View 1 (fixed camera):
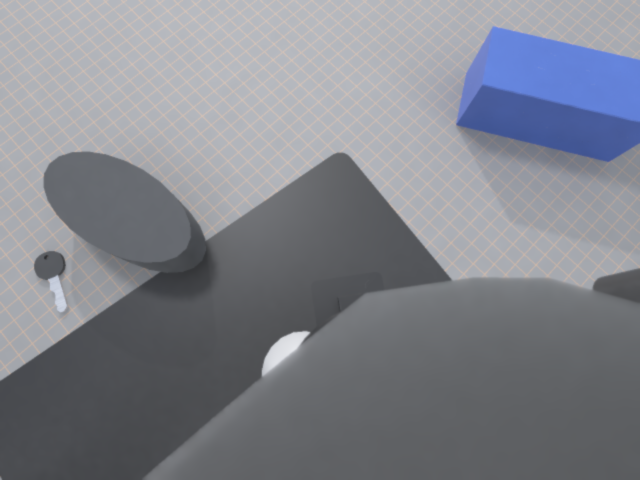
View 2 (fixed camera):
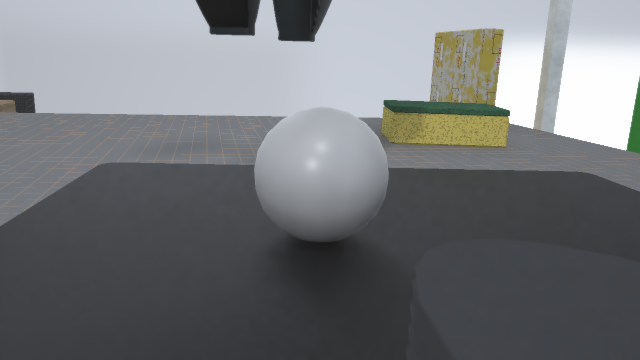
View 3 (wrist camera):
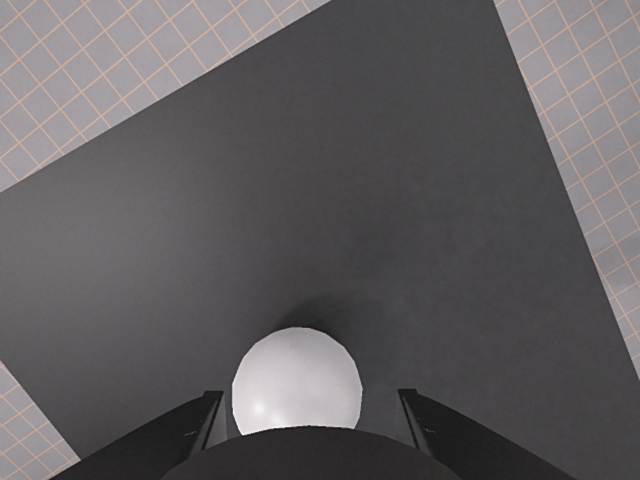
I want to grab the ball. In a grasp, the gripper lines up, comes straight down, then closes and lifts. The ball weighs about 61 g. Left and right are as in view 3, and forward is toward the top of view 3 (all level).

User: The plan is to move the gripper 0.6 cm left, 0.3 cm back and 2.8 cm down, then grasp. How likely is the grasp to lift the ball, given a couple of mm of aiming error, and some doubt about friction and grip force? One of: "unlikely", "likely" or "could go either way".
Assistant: unlikely

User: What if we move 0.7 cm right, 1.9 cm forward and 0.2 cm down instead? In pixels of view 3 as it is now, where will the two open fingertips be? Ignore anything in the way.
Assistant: (247, 354) and (420, 353)

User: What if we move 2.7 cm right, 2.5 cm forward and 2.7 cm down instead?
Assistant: (313, 304) and (459, 303)

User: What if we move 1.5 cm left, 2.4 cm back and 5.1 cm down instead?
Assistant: (218, 388) and (337, 387)

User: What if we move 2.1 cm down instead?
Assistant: (237, 376) and (384, 375)

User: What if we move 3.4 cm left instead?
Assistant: (115, 416) and (286, 414)

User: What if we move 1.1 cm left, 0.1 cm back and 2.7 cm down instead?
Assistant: (211, 371) and (352, 370)

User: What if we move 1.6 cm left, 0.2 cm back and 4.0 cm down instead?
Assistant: (206, 355) and (337, 354)
